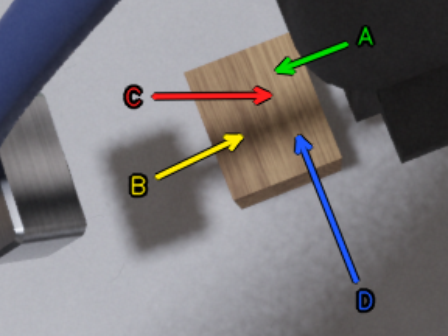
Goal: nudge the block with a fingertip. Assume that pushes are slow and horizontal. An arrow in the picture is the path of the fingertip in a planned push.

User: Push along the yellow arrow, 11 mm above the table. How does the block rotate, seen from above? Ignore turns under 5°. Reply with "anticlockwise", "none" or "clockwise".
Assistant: none

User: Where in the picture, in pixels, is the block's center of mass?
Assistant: (265, 123)

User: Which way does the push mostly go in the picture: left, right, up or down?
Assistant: right

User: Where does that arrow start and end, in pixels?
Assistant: From (157, 176) to (239, 137)
